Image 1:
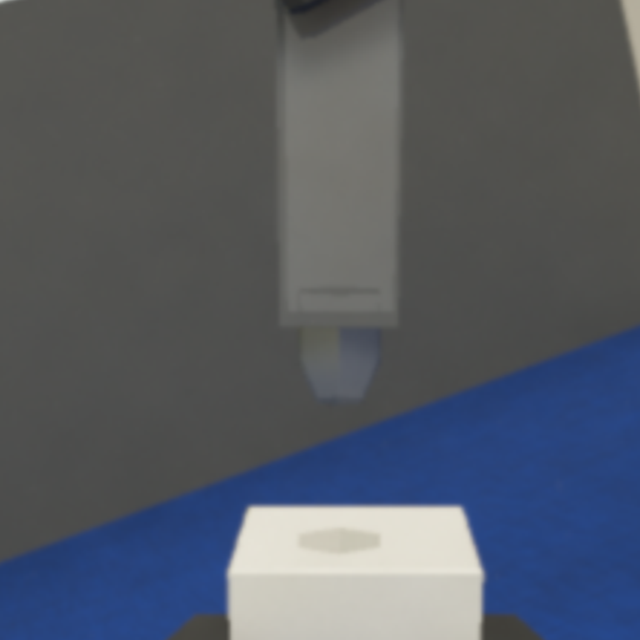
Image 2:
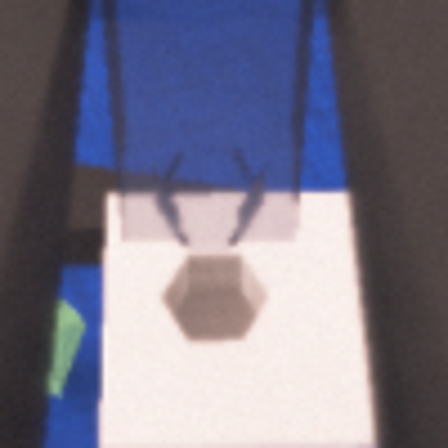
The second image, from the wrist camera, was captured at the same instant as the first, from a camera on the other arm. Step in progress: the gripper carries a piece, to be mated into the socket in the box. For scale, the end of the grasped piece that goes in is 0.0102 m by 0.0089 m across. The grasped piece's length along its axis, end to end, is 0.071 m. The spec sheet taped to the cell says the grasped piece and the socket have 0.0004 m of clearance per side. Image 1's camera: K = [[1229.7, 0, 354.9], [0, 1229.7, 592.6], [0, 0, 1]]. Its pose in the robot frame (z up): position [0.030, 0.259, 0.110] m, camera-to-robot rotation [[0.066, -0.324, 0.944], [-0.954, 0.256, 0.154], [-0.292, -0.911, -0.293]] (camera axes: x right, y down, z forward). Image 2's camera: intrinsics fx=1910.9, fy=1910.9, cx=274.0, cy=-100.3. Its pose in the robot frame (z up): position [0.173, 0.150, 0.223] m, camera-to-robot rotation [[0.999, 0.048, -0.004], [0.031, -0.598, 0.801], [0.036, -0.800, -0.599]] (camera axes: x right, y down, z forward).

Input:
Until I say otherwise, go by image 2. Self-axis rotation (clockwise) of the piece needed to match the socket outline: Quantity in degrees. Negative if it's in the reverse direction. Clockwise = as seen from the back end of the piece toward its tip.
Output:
0
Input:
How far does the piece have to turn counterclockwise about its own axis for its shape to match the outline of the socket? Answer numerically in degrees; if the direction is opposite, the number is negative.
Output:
0
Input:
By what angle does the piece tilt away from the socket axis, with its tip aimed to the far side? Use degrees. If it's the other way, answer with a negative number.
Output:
0
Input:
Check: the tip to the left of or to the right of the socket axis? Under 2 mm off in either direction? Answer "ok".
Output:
ok
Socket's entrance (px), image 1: [339, 540]
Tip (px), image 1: [339, 400]
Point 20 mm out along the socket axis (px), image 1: [338, 369]
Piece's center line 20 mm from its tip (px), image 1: [340, 214]
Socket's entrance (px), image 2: [215, 296]
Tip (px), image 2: [209, 224]
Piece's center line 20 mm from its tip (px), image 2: [208, 121]
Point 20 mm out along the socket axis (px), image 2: [215, 206]
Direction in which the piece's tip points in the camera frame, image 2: [-0.03, 0.58, 0.81]
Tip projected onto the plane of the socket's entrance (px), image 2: [209, 297]
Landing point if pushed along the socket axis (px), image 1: [340, 541]
